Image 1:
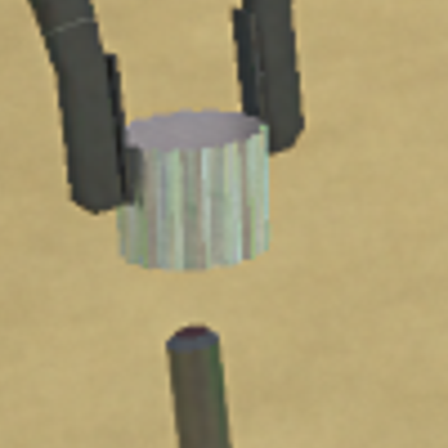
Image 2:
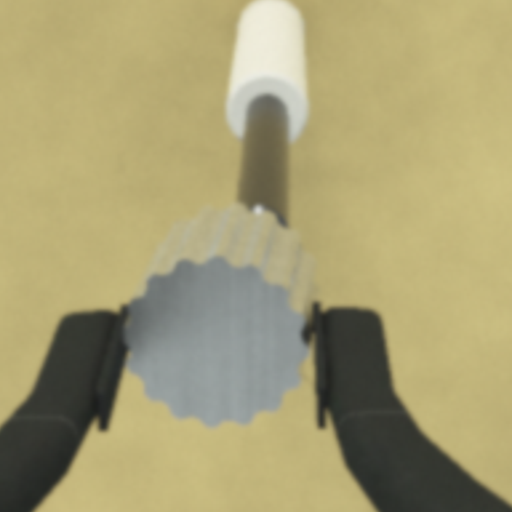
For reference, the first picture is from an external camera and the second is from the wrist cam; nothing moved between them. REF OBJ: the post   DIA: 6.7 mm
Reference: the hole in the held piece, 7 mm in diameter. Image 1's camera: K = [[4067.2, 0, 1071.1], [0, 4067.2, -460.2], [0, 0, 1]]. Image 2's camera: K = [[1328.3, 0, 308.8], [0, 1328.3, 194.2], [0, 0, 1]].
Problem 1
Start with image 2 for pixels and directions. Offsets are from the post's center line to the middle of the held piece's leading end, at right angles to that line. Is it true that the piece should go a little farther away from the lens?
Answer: No

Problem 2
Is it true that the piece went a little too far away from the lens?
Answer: Yes

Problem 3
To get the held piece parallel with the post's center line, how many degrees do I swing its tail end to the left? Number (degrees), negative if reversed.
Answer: -5

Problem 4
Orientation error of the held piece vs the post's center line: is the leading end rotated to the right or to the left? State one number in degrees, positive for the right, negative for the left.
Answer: 5

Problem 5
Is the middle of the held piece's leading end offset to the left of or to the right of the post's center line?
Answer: left

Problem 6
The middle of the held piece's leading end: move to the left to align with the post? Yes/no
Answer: no
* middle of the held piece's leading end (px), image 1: [194, 248]
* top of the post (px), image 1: [191, 331]
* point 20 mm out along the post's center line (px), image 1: [174, 180]
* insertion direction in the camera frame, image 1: [0.06, 0.98, 0.21]
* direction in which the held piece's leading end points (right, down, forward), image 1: [0.00, 0.99, 0.14]
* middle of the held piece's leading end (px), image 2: [234, 283]
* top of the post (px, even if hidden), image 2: [260, 237]
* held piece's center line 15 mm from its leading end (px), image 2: [215, 342]
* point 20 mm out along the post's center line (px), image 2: [257, 306]
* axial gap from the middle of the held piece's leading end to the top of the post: 9.7 mm
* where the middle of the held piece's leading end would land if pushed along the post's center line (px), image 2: [237, 251]
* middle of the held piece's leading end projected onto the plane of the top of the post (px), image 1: [203, 321]

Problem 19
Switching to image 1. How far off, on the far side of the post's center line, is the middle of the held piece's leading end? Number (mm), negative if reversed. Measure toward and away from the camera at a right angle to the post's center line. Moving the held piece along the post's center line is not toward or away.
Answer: 2.8
